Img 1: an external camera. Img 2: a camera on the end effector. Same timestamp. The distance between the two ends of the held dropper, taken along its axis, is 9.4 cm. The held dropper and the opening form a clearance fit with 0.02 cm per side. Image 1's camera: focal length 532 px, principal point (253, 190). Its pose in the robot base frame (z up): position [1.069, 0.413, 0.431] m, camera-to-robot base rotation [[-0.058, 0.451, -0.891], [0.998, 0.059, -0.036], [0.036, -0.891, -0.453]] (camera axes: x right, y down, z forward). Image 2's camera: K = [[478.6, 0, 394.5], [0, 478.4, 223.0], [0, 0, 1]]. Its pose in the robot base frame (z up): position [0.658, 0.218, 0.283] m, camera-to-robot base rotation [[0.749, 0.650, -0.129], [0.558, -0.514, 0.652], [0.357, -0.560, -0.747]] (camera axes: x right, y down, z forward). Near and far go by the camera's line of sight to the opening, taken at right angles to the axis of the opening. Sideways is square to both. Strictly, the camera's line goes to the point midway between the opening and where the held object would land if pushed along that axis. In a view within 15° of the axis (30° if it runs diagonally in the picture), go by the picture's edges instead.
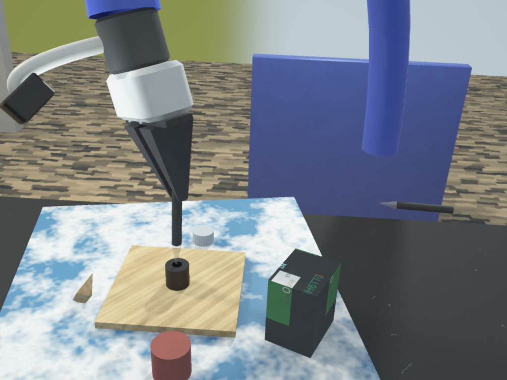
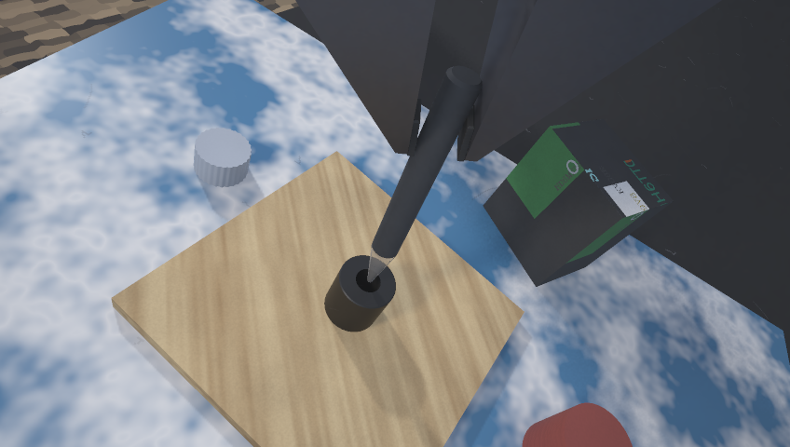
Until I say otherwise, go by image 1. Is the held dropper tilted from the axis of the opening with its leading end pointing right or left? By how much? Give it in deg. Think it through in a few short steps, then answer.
Leading end at (176, 263)
50 mm back along its center line: (176, 217)
If it were straight, that would be at (174, 219)
The difference has a component of 2.1 px right
At about 1.07 px/mm, that's 2.1 / 1.07 = 2.0 mm
Its rear end leans asin(2.0 / 50) = 2° that way, so its leading end points left
Answer: 2° left

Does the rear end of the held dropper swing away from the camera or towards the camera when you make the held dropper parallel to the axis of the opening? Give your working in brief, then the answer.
If it were straight, the held dropper would be seen about 55° from end-on
It's seen about 60° from end-on
Its rear end leans 60 - 55 = 5° away from the camera, so its leading end points towards the camera
Answer: towards
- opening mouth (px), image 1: (177, 264)
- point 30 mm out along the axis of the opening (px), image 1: (176, 238)
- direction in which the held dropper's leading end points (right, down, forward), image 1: [-0.06, 0.93, 0.37]
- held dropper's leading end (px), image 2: (369, 280)
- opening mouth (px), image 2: (368, 280)
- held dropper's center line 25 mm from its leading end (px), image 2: (387, 241)
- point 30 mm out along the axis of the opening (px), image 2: (395, 239)
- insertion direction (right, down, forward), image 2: [-0.36, 0.56, 0.75]
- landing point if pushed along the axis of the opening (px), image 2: (368, 282)
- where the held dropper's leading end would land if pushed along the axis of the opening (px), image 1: (176, 264)
